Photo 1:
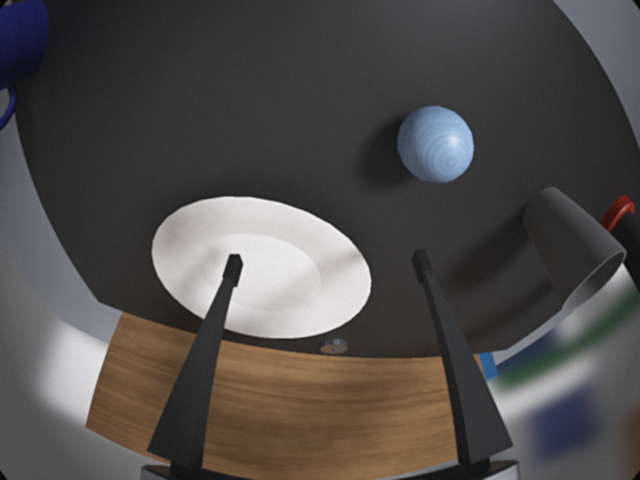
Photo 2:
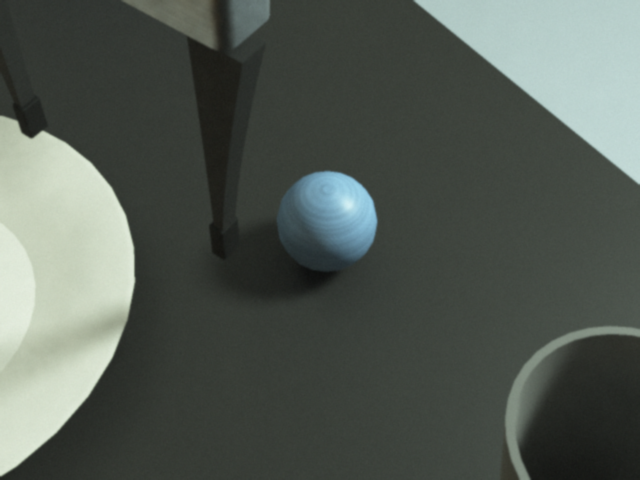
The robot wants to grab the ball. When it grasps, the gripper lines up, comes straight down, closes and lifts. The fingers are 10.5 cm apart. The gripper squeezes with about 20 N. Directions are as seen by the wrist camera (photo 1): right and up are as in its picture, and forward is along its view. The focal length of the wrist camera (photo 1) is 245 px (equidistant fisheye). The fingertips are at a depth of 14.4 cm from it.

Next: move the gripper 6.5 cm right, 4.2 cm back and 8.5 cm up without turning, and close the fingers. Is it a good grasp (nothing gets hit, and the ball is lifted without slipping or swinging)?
No.
